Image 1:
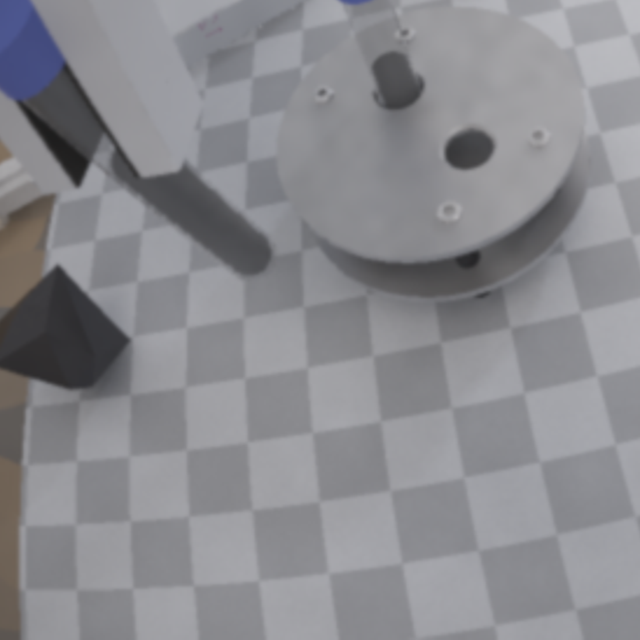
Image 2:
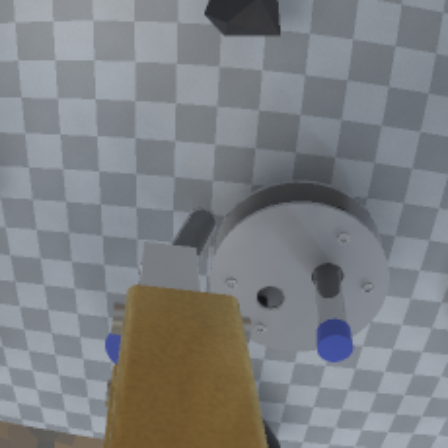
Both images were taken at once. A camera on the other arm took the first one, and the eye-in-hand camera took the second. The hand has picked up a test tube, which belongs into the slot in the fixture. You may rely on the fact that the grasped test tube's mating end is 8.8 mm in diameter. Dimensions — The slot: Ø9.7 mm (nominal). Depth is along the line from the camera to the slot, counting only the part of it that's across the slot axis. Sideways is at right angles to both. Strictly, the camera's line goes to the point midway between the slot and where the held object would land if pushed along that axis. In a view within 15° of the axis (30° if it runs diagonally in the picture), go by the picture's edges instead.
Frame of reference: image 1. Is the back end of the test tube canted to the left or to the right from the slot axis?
left

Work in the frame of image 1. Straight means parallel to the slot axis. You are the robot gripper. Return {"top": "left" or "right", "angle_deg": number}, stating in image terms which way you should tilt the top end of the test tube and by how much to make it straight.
{"top": "right", "angle_deg": 7}

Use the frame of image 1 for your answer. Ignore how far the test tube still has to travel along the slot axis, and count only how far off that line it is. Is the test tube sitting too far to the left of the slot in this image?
Yes

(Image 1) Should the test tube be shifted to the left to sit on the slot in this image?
No

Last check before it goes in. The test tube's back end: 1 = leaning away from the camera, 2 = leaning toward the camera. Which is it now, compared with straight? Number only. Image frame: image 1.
2

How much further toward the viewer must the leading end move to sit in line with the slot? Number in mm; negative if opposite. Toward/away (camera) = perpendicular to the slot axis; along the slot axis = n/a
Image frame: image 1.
-10.6

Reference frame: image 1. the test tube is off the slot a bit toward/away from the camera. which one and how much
toward, 10.6 mm
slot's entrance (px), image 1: [467, 146]
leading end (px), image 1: [255, 258]
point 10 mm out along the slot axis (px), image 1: [457, 113]
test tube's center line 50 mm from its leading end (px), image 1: [69, 94]
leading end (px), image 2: [204, 219]
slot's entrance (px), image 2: [270, 298]
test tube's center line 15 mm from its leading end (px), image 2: [191, 241]
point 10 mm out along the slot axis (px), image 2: [269, 316]
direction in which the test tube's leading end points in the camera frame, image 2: [0.27, -0.52, 0.81]
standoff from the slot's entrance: 13.1 mm
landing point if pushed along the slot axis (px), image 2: [208, 198]
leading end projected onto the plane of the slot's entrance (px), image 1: [285, 295]

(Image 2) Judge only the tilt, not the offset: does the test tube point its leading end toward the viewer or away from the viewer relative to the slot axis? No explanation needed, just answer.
away
